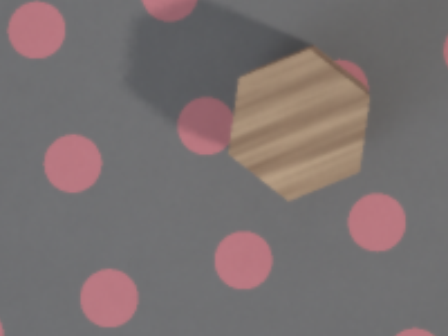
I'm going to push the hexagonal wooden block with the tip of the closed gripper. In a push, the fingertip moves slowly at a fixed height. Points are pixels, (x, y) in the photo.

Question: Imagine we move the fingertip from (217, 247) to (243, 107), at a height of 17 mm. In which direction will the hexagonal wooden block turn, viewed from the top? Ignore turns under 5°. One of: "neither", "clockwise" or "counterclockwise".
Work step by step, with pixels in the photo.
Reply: In the photo, it goes mostly up.
The center of mass is at (302, 117).
The push's line passes left of the center of mass.
Pushing up, left of the center of mass, turns it clockwise.
Answer: clockwise
